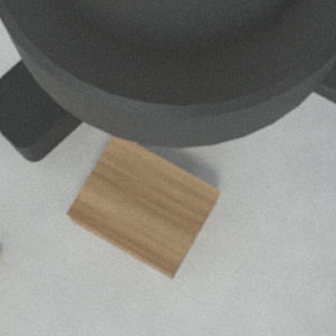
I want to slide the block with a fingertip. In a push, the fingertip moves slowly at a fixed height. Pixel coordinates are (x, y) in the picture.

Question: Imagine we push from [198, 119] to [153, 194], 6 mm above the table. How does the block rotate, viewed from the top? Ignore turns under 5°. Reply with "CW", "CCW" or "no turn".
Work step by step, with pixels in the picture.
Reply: In the picture, it goes mostly down.
The center of mass is at [144, 207].
The push's line passes through the center of mass.
Pushing down, through the center of mass, slides it with almost no turn.
Answer: no turn
